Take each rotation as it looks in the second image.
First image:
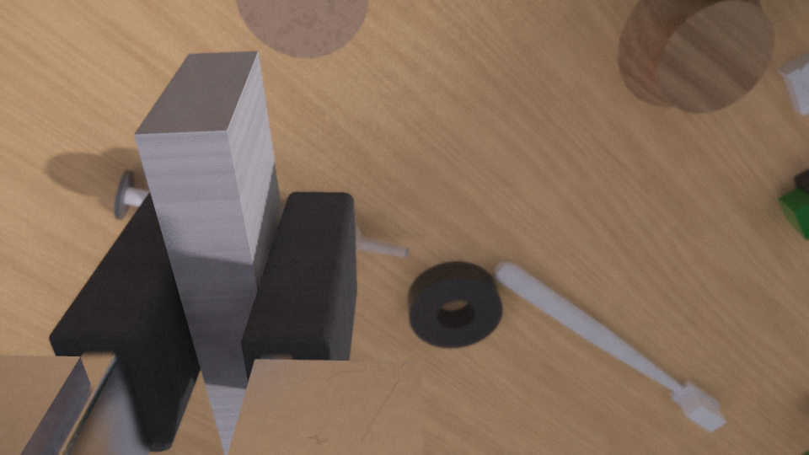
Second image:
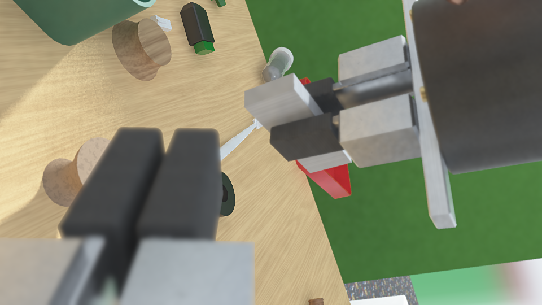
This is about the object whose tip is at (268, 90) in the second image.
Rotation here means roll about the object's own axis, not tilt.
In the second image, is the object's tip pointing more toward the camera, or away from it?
toward

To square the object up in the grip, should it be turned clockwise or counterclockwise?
clockwise
